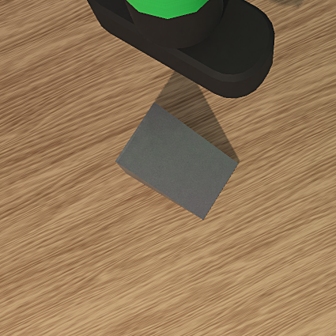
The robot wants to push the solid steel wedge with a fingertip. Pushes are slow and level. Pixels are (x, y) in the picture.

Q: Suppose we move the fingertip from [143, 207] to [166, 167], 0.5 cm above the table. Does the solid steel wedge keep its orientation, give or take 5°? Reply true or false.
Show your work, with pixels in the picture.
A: In the picture, it goes mostly up.
The center of mass is at [169, 158].
The push's line passes through the center of mass.
Pushing up, through the center of mass, slides it with almost no turn.
Answer: true
